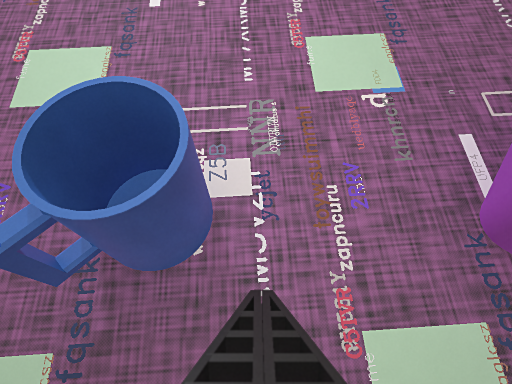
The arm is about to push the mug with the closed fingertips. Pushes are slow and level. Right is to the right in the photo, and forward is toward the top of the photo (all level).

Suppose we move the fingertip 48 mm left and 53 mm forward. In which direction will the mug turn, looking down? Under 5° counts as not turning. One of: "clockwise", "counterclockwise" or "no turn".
counterclockwise
